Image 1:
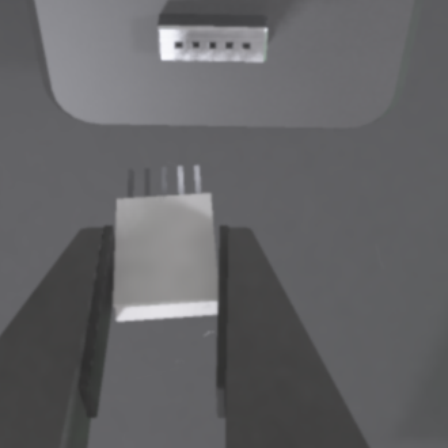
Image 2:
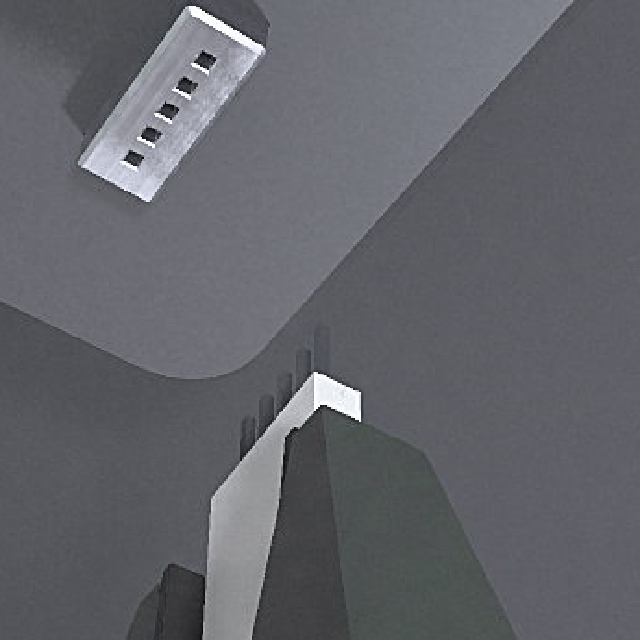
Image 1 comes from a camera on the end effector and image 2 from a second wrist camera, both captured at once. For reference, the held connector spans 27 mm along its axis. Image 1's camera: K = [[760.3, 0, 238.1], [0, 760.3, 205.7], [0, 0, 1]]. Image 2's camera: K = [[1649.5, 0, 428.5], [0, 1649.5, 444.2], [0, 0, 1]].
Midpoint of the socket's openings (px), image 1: [212, 45]
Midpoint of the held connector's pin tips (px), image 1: [163, 169]
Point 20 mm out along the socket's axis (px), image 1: [208, 133]
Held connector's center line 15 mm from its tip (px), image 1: [165, 242]
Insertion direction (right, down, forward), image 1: [0.00, -0.73, 0.69]
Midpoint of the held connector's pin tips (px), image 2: [284, 375]
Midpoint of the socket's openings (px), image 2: [168, 112]
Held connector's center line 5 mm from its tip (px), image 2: [283, 422]
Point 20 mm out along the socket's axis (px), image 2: [133, 303]
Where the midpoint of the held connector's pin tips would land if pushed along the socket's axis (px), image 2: [293, 272]
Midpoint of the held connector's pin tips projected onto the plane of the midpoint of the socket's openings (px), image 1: [168, 121]
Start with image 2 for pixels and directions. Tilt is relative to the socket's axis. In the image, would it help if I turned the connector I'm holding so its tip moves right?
Yes
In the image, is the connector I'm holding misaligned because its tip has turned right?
No
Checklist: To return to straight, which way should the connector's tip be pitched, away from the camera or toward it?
The tip should be pitched 4° toward the camera.
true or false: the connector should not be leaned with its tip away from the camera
true
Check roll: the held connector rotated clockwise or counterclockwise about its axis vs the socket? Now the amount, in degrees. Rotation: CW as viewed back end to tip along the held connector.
1° counterclockwise
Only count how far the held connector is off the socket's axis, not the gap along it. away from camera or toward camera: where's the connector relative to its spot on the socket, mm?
away from camera, 12.9 mm
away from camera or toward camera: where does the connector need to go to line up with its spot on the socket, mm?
toward camera, 12.9 mm
